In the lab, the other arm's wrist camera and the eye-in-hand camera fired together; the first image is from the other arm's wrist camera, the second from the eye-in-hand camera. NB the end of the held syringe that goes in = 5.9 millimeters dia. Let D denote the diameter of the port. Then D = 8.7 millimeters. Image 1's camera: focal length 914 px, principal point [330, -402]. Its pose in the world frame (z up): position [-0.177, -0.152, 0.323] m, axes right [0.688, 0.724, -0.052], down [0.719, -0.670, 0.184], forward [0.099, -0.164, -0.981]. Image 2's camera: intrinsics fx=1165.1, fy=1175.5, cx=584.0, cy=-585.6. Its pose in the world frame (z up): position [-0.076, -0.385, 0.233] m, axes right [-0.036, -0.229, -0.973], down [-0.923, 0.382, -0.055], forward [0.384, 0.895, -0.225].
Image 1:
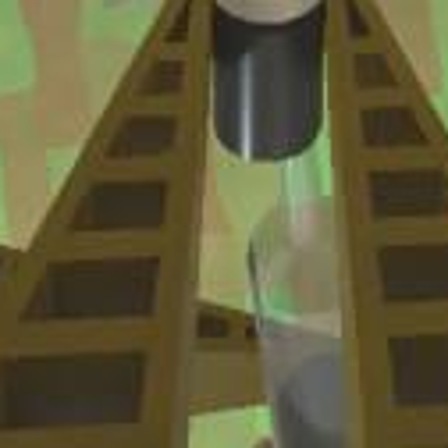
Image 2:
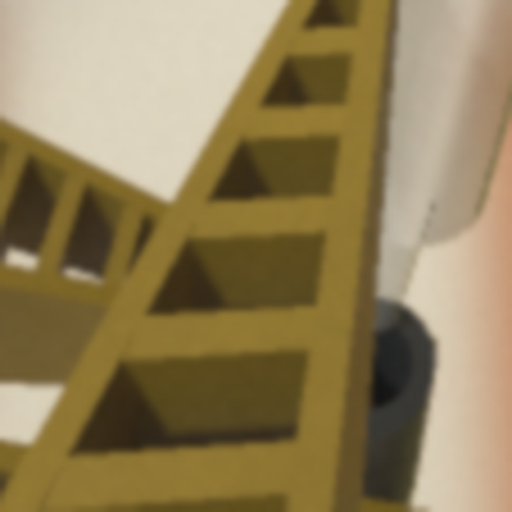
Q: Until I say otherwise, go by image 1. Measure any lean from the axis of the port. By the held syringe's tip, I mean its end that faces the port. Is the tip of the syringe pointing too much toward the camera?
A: Yes
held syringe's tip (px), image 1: [295, 141]
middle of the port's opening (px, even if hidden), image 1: [268, 118]
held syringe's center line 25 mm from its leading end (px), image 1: [311, 279]
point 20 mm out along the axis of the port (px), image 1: [268, 247]
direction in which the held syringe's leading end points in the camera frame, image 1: [-0.07, -0.95, -0.31]
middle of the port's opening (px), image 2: [374, 364]
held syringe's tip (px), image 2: [378, 310]
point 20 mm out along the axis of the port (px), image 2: [392, 242]
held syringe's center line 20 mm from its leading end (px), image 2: [416, 172]
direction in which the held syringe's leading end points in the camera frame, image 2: [-0.25, 0.94, 0.24]
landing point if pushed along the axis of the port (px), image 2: [375, 330]
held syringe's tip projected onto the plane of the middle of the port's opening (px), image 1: [295, 118]
